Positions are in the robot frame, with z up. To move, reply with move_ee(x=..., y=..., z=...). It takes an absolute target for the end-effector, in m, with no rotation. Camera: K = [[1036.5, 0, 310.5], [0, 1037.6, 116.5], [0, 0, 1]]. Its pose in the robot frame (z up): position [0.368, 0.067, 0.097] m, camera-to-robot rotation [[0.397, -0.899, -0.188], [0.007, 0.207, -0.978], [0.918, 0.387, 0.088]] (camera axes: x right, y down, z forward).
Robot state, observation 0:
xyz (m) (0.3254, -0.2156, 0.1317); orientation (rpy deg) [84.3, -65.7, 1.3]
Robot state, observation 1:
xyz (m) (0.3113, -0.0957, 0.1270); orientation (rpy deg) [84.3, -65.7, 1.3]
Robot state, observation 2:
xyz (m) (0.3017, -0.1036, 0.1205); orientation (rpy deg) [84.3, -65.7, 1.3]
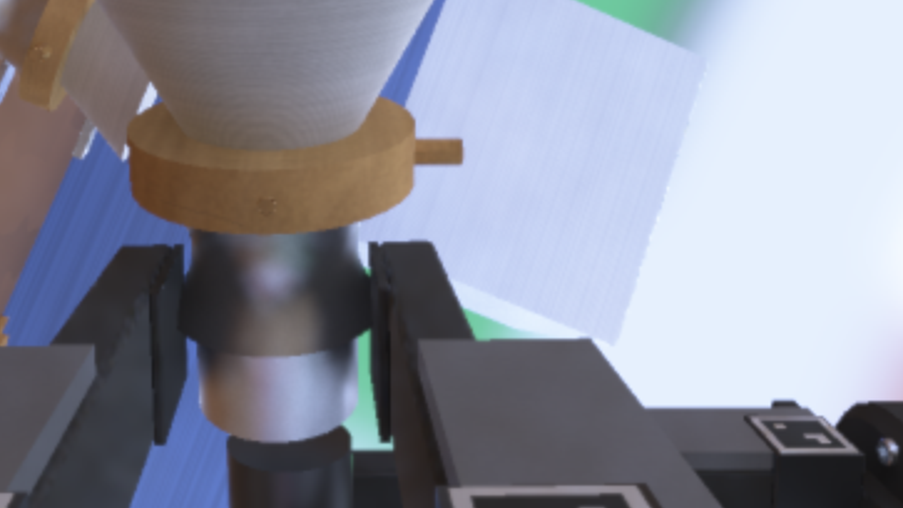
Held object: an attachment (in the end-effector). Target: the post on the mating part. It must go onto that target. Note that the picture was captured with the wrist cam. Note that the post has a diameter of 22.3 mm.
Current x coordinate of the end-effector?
0.3017 m
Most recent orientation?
[84.3, -65.7, 1.3]
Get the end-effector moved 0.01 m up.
move_ee(x=0.3017, y=-0.1036, z=0.1305)
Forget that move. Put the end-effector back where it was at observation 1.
move_ee(x=0.3113, y=-0.0957, z=0.1270)
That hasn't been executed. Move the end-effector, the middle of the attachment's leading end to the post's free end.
move_ee(x=0.2954, y=-0.1020, z=0.1251)
